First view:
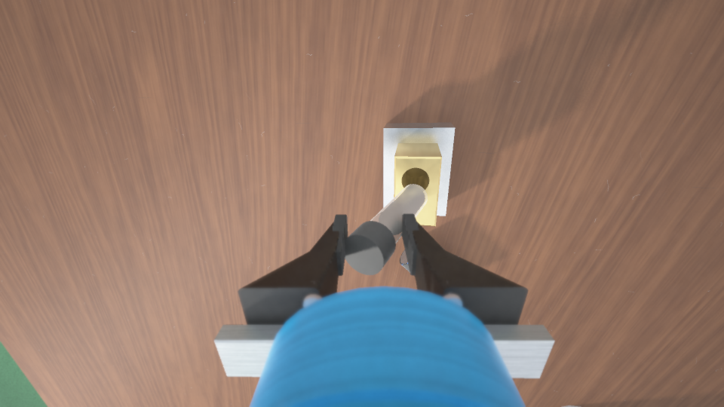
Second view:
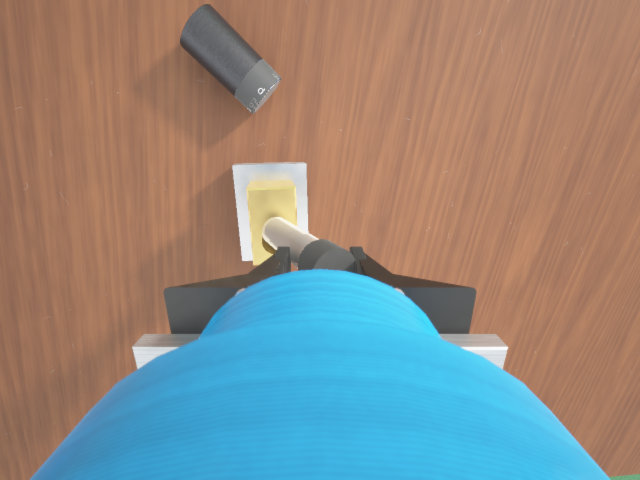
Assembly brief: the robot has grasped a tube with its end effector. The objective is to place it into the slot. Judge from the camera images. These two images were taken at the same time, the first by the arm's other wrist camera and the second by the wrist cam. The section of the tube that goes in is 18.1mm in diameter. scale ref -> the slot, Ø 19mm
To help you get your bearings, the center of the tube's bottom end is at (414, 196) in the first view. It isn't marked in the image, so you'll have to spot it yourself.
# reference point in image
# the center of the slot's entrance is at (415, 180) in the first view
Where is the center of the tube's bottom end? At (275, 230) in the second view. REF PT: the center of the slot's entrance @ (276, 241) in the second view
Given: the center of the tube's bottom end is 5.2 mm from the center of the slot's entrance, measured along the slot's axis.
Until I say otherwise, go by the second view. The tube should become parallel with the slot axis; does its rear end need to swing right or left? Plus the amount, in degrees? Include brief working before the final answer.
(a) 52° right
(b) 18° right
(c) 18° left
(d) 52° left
Tip at (275, 230)
50 mm back along its center line: (308, 254)
If it were straight, that would be at (277, 258)
The difference has a component of 31.9 px right
At about 2.05 px/mm, that's 31.9 / 2.05 = 15.6 mm
Its rear end leans asin(15.6 / 50) = 18° that way, so its tip points left
So: c

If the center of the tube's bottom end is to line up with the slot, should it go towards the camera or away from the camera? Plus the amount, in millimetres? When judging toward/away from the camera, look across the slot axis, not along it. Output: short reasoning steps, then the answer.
The second view: tip at (275, 230), slot at (276, 241)
The first view: tip at (414, 196), slot at (415, 180)
Let g be the gap along the axis, d the offset away from the second view's camera, and s the offset to the right in the second view
s ≈ -0.1 mm
In the second view it looks -7.1 mm out along the axis: 0.31 g + 0.95 d = -7.1
In the first view it looks 10.4 mm out along the axis: 0.34 g - 0.94 d - 0.03 s = 10.4
Solving: g = 5.2 mm, d = -9.2 mm
So: 9.2 mm away
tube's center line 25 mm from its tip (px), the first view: (401, 210)
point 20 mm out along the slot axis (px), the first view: (415, 191)
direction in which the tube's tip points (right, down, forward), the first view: [0.48, -0.39, 0.79]
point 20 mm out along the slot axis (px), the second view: (276, 251)
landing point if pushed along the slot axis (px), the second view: (275, 228)
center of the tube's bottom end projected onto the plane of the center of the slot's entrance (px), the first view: (414, 193)
